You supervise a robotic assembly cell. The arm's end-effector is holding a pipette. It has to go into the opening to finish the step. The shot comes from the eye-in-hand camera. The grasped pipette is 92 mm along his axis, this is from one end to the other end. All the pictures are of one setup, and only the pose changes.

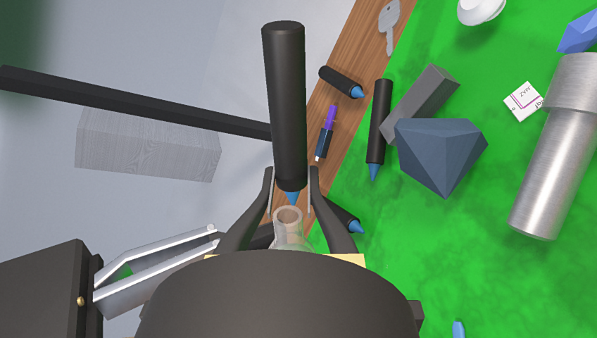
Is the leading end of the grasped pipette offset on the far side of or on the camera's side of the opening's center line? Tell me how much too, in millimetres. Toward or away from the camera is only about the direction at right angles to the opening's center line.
0.1 mm to the far side

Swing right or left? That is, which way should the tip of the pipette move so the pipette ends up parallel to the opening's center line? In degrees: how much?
0°

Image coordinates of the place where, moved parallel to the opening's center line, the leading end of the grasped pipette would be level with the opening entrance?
(294, 215)

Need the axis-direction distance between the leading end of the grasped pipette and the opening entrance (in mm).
8.3

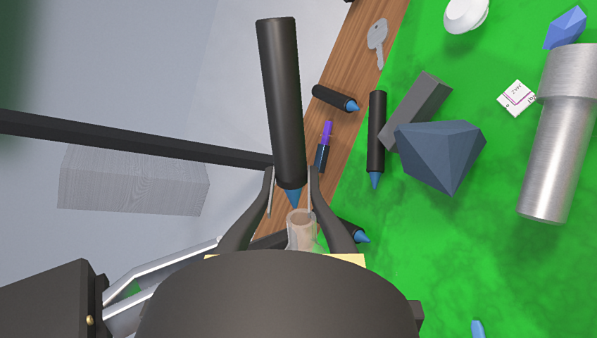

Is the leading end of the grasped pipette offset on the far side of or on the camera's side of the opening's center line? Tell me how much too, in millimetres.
3.2 mm to the camera's side

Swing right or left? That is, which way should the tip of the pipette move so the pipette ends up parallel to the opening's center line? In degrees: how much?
1° left

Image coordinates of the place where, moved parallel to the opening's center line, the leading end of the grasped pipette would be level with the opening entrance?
(296, 222)

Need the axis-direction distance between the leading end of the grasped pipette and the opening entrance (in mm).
10.5

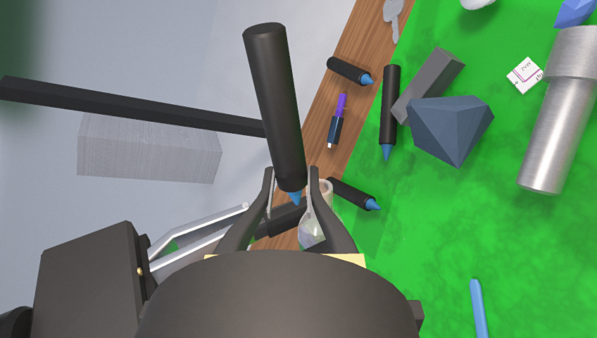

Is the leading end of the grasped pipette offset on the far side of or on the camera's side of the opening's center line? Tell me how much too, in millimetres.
24.4 mm to the camera's side

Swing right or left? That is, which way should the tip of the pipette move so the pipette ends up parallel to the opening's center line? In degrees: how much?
3° left

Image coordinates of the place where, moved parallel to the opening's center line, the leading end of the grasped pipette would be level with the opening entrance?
(298, 217)

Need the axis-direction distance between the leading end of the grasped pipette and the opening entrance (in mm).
10.8

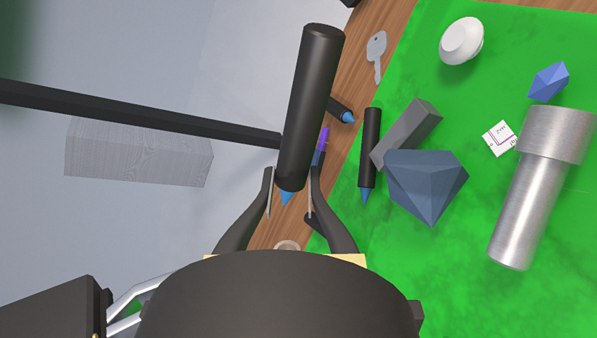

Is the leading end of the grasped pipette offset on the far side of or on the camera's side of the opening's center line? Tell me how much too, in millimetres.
2.6 mm to the far side

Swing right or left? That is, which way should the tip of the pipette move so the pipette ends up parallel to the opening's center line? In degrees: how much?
13° right

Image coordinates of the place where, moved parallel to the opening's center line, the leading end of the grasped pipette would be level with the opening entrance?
(288, 247)

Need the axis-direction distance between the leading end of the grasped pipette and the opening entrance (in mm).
36.8

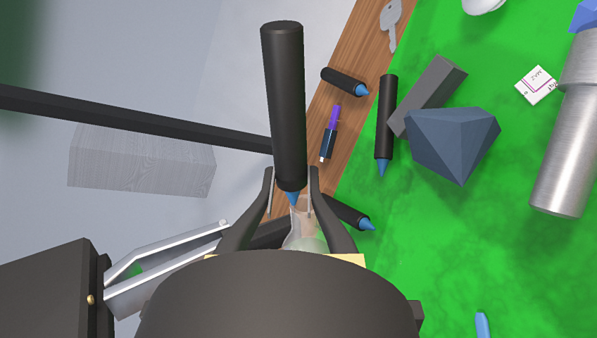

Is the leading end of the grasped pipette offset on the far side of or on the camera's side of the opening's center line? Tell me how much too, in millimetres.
0.3 mm to the far side

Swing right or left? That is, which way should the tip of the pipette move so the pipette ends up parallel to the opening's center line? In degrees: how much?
1° right

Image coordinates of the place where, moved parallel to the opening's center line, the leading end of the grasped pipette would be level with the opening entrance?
(293, 204)

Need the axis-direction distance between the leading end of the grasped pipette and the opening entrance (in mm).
0.2

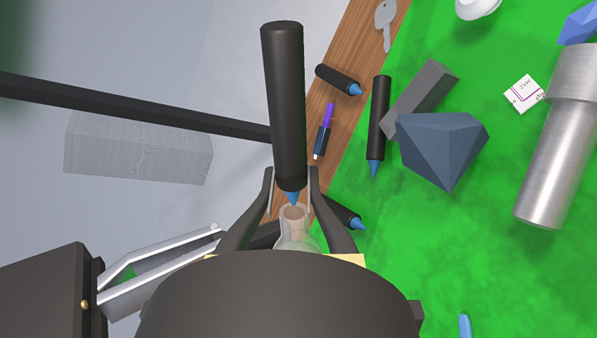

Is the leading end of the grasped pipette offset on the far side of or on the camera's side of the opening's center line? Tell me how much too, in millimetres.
0.0 mm

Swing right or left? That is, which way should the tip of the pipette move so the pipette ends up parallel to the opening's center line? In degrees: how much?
0°

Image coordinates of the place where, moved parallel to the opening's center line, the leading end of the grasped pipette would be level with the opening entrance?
(294, 212)

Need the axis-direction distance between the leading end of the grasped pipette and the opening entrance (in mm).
5.9

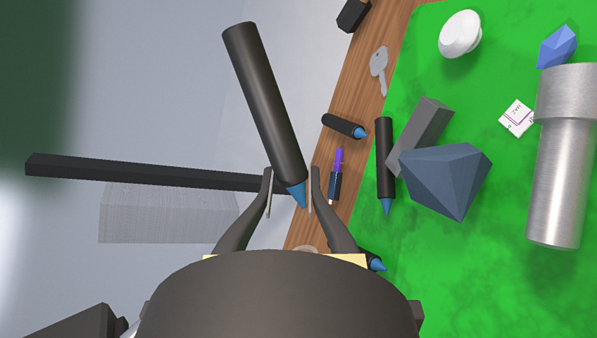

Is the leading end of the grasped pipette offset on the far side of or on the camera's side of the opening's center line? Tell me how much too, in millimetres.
1.0 mm to the camera's side

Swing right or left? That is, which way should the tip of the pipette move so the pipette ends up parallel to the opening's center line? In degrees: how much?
9° left

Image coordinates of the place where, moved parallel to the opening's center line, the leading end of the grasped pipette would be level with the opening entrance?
(313, 254)

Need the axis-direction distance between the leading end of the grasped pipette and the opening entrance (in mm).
32.4

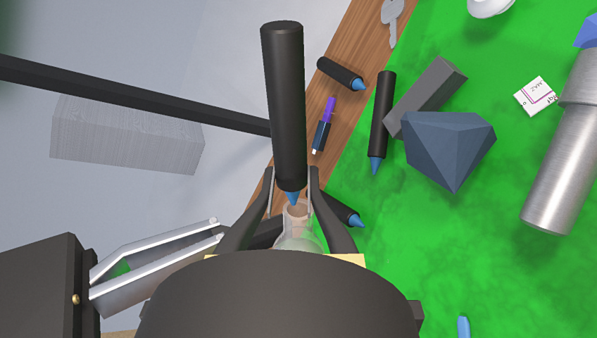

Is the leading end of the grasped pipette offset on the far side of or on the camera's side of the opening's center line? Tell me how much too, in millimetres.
3.3 mm to the far side

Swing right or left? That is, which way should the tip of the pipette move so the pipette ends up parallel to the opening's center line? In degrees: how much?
3° left

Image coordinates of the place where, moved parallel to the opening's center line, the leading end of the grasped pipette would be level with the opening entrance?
(293, 204)

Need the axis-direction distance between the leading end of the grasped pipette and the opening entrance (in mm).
0.2
